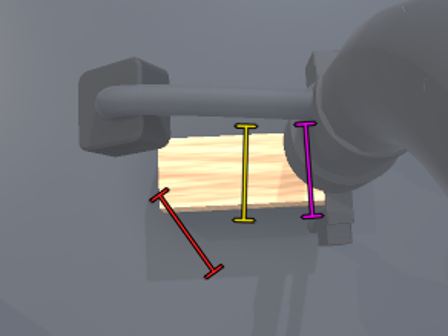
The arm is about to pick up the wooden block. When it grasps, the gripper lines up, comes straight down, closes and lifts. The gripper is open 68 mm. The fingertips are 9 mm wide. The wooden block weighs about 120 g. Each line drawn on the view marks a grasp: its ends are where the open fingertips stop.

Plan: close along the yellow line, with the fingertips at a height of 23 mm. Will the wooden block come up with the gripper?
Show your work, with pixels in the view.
Open fingertips: (243, 220) and (246, 126)
Way in: clear.
The fingers overlap it by 10 mm from their tips.
Width at the pads: 48 mm
Once gripped, the pads press on it about 5° from head-on.
Weight: about 120 g
Center of mass: (243, 173), 1 mm horizontally from the middle of where it's gripped
The pads can hold that.
Answer: Yes.
